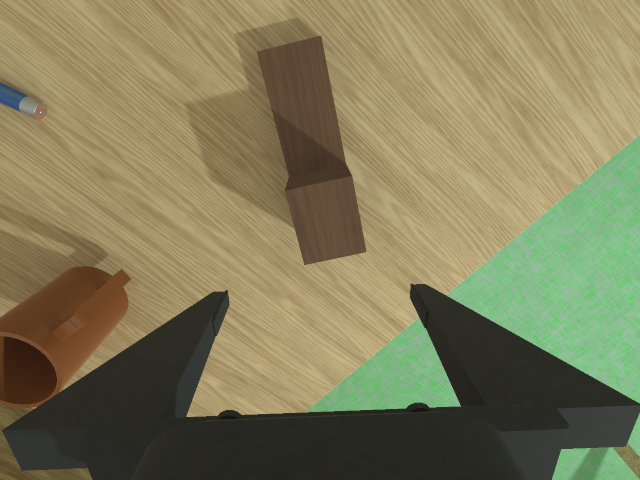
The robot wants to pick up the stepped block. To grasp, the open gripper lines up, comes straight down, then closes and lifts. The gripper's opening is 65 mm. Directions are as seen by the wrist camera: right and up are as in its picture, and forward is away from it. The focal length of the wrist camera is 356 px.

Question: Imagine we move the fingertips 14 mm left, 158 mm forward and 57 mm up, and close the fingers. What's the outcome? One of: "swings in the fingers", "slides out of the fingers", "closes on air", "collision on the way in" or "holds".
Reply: collision on the way in
